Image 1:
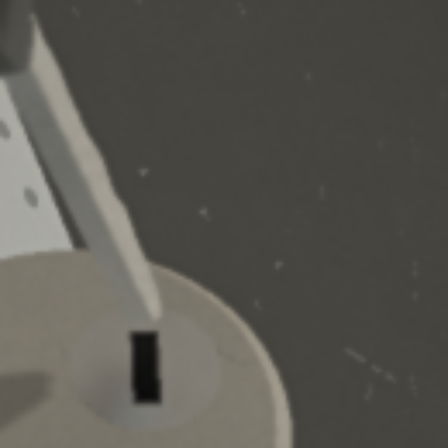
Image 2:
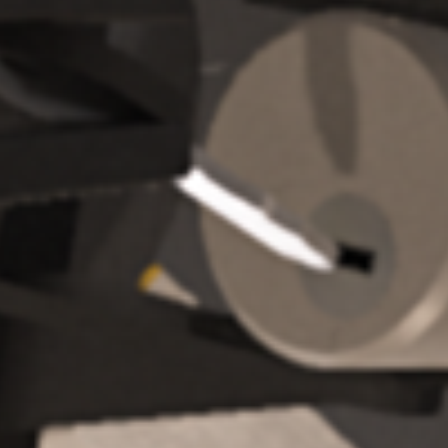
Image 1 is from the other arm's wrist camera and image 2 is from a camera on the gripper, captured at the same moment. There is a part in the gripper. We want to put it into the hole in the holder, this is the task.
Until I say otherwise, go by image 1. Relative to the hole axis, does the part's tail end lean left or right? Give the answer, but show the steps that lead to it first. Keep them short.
Tip at [147, 309]
30 mm back along its center line: [22, 46]
If it were straight, that would be at [173, 30]
The difference has a component of 150.4 px left
At about 15.11 px/mm, that's 150.4 / 15.11 = 10.0 mm
Its tail end leans asin(10.0 / 30) = 19° that way, so its tip points right
Answer: Left

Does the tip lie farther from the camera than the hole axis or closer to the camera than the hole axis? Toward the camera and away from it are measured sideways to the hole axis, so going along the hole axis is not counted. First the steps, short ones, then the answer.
Image 1: tip at [147, 309], hole at [145, 366]
Image 2: tip at [326, 257], hole at [345, 256]
Let g be the gap along the axis, d the offset away from image 1's camera, and s the offset to the right in image 1
s ≈ -0.3 mm
In image 1 it looks 5.0 mm out along the axis: 0.57 g + 0.82 d = 5.0
In image 2 it looks 1.8 mm out along the axis: 0.62 g - 0.76 d + 0.2 s = 1.8
Solving: g = 5.7 mm, d = 2.2 mm
Answer: Farther
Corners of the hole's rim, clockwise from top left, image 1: [129, 330], [158, 330], [162, 404], [132, 404]
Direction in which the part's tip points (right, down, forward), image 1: [0.33, 0.54, 0.78]
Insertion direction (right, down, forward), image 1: [0.00, 0.56, 0.83]
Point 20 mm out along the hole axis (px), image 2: [218, 247]
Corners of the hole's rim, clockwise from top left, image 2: [318, 236], [376, 251], [372, 276], [314, 260]
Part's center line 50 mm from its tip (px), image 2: [14, 43]
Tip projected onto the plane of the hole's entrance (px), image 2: [360, 260]
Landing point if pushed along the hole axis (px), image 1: [144, 347]
